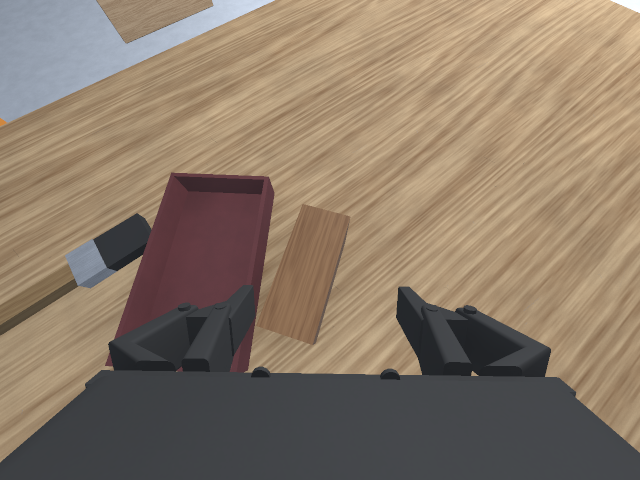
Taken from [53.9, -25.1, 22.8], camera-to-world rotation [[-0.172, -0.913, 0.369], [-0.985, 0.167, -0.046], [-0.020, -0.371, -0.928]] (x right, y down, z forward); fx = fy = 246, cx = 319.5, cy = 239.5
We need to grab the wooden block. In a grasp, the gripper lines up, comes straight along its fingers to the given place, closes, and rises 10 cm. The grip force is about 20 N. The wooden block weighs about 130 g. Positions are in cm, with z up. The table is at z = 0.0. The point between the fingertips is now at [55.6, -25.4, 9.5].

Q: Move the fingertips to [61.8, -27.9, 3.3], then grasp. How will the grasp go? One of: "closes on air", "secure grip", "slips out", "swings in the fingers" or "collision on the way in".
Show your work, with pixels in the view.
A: Open fingertips: [297, 233] and [384, 233]
Their height above the table: 3.3 cm
Way in: a finger hits the wooden block at [291, 255].
Answer: collision on the way in

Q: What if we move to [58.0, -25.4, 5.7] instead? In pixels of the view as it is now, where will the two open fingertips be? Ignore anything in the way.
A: [266, 274] and [372, 275]

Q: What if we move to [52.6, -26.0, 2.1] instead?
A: [291, 353] and [389, 354]
